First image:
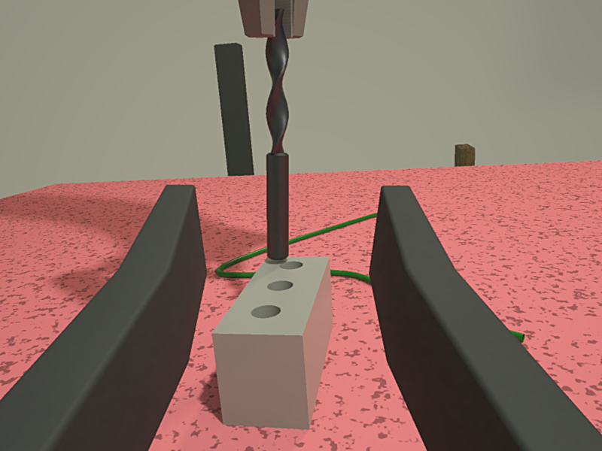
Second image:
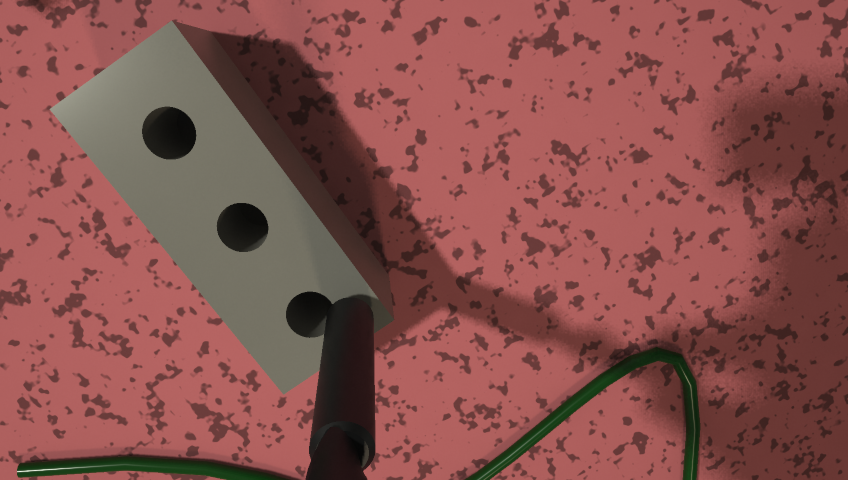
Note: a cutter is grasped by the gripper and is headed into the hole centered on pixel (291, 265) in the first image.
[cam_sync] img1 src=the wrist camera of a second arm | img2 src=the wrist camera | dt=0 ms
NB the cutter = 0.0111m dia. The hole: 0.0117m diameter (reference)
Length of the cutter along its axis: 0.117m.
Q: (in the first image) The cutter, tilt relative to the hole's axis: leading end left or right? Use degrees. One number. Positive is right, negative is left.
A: -4

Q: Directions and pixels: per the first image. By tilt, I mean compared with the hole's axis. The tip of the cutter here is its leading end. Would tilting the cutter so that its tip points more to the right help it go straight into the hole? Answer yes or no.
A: yes

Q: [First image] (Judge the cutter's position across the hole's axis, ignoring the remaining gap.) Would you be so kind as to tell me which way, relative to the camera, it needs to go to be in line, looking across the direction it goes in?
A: Toward the camera

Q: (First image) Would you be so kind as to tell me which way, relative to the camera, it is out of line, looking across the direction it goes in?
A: Away from the camera

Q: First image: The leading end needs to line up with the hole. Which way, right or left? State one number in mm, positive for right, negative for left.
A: 6.4

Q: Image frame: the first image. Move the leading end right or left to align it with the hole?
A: Right

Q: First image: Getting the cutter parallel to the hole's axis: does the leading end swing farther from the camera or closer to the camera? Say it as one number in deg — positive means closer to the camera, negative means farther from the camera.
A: -4

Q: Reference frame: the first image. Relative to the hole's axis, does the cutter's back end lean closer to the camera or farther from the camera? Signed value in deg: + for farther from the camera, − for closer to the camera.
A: 4

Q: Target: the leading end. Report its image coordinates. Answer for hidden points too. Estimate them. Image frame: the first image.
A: (277, 257)

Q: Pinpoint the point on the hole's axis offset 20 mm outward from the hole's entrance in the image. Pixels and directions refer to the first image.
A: (288, 226)

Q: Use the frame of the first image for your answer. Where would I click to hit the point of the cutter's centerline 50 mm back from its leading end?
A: (277, 158)

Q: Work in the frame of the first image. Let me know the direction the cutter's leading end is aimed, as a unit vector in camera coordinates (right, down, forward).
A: [-0.01, 0.98, 0.19]

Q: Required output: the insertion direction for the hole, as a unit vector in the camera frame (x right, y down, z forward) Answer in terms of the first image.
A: [0.07, 0.96, 0.26]

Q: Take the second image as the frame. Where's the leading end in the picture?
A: (350, 316)

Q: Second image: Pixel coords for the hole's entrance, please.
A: (310, 314)

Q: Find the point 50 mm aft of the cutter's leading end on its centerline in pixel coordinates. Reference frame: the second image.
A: (342, 444)

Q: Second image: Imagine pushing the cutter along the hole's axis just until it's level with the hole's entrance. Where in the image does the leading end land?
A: (350, 313)

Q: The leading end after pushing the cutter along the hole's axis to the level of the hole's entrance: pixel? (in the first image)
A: (278, 261)
